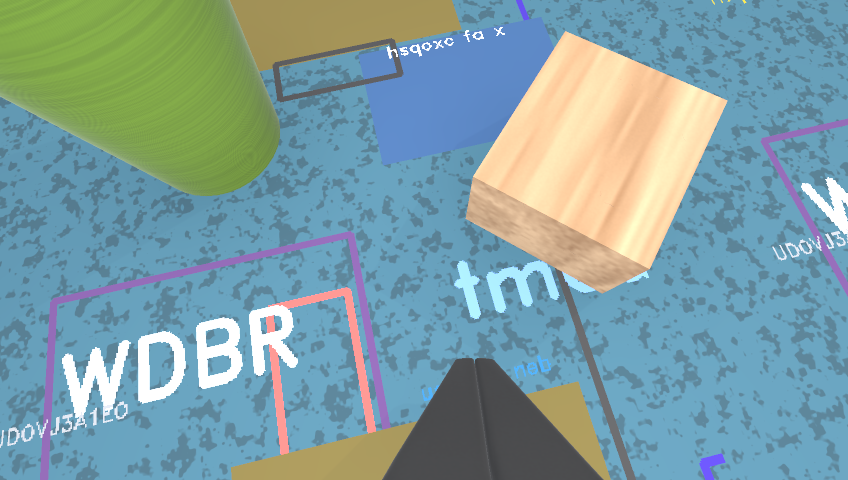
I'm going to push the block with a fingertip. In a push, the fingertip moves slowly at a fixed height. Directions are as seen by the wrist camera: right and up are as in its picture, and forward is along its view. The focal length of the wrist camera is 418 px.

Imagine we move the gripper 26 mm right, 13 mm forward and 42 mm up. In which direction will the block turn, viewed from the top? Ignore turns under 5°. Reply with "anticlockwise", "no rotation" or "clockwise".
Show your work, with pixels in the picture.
The push goes from [474, 363] to [556, 211].
In the picture, it goes mostly up.
The center of mass is at [584, 165].
The push's line passes through the center of mass.
Pushing up, through the center of mass, slides it with almost no turn.
Answer: no rotation

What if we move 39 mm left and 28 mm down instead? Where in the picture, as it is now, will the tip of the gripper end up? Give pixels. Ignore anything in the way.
[330, 465]

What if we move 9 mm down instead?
[474, 395]

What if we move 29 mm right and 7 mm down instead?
[583, 388]
